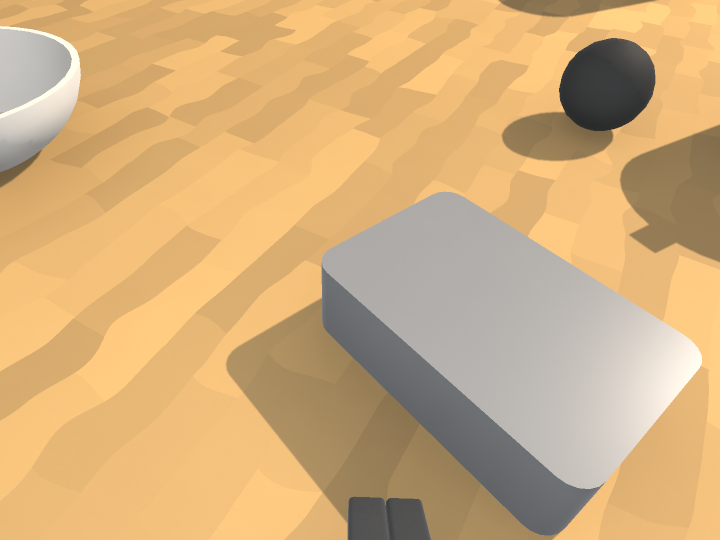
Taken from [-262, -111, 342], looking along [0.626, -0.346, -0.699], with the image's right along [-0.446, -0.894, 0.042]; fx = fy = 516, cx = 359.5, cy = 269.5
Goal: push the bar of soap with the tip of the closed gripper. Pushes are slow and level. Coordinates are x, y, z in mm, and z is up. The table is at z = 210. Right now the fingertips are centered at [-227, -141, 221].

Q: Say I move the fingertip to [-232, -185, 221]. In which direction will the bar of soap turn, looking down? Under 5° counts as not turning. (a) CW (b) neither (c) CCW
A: c
